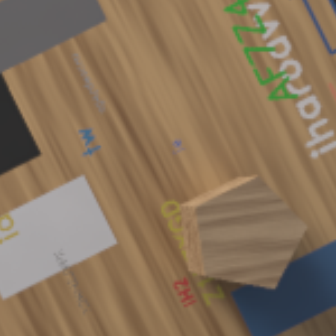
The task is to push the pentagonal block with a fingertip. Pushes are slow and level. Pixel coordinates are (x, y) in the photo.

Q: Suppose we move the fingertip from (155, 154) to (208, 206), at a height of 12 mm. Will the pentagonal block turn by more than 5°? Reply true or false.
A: false
